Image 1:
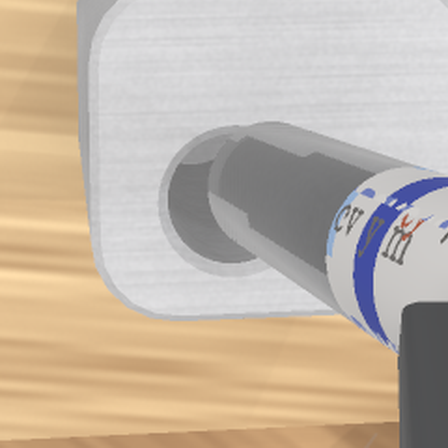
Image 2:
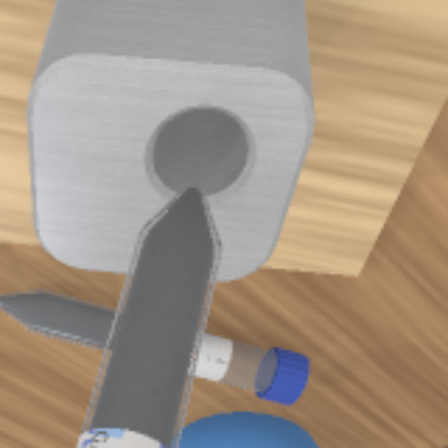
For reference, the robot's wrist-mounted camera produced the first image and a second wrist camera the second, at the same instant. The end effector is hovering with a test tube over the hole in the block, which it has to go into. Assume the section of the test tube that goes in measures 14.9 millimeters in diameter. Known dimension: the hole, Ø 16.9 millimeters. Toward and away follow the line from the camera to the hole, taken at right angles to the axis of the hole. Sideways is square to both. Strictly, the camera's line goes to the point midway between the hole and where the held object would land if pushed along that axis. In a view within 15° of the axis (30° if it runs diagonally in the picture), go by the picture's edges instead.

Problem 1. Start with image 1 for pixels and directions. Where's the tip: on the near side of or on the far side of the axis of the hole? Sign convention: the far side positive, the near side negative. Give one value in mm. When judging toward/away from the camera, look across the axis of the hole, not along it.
-4.0

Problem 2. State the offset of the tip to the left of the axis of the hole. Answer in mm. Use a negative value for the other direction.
-2.2

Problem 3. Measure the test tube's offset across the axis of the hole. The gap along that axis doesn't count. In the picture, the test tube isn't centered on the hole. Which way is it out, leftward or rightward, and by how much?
Rightward, 2.2 mm

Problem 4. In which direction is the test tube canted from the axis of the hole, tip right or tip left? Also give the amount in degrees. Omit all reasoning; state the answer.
left, 10°

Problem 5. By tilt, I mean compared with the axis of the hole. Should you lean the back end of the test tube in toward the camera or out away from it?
away

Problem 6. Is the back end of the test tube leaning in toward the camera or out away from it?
toward
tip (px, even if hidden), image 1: (238, 170)
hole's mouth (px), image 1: (235, 201)
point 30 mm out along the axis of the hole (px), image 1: (276, 286)
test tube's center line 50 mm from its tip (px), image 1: (390, 246)
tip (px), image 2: (193, 190)
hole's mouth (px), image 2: (199, 160)
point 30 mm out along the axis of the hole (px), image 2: (192, 280)
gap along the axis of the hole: 2.2 mm
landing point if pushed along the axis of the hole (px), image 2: (194, 183)
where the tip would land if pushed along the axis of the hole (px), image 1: (236, 166)
